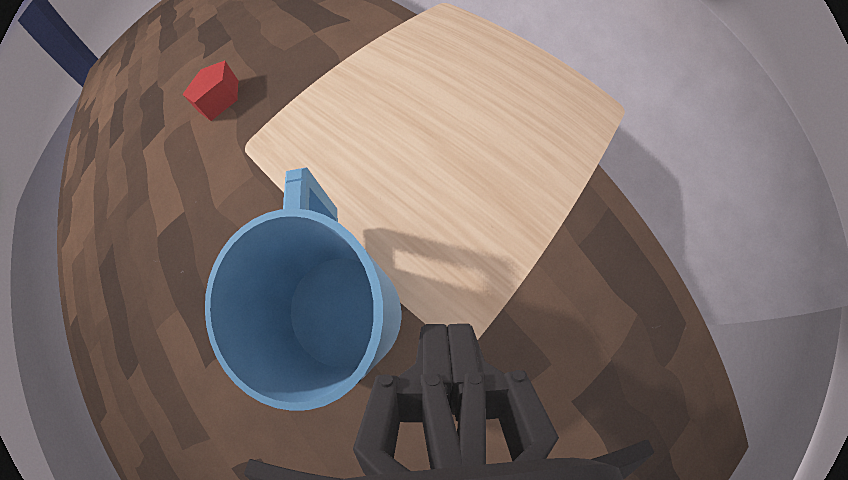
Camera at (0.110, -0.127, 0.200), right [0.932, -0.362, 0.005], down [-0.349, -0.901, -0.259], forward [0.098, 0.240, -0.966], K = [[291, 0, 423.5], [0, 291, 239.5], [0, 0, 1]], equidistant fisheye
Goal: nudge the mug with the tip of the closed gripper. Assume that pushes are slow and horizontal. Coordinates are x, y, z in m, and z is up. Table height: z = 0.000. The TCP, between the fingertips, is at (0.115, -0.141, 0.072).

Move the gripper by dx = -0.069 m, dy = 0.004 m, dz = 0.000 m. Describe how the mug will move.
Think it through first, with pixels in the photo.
The push goes from (445, 342) to (301, 380).
In the photo, it goes mostly left.
The center of mass is at (322, 301). Projected to the push's height, it's at (299, 297).
The push's line passes below the center of mass.
Pushing left, below the center of mass, turns it clockwise.
Answer: It slides, and turns clockwise by about 45° (seen from above).
